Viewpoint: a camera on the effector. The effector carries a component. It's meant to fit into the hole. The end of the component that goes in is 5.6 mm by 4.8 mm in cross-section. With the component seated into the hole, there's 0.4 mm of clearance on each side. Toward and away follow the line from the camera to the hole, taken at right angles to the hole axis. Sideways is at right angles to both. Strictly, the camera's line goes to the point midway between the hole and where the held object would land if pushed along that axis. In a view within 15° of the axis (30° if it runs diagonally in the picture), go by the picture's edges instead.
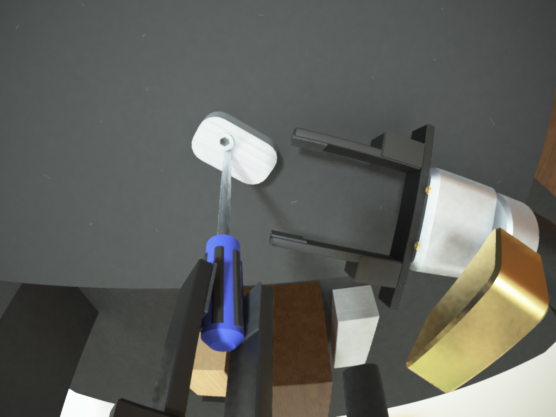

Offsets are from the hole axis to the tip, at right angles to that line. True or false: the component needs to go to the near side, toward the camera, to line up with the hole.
True
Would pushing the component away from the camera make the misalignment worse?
Yes
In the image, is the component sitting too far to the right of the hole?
Yes
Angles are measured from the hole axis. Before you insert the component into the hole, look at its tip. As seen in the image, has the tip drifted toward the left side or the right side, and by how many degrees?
The left side, 7 degrees
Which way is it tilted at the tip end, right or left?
left
